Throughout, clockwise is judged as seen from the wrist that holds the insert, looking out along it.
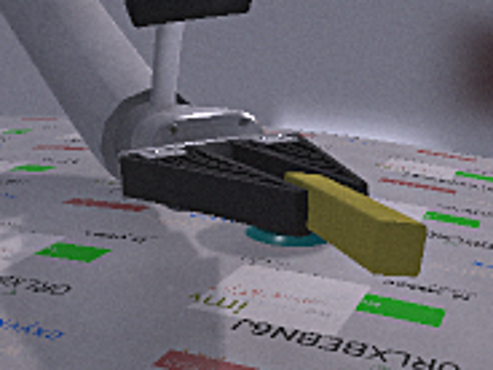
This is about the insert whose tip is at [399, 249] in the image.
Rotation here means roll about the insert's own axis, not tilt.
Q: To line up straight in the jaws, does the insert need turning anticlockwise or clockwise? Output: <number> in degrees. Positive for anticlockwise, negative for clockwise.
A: -10
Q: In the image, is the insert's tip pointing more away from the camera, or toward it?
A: toward
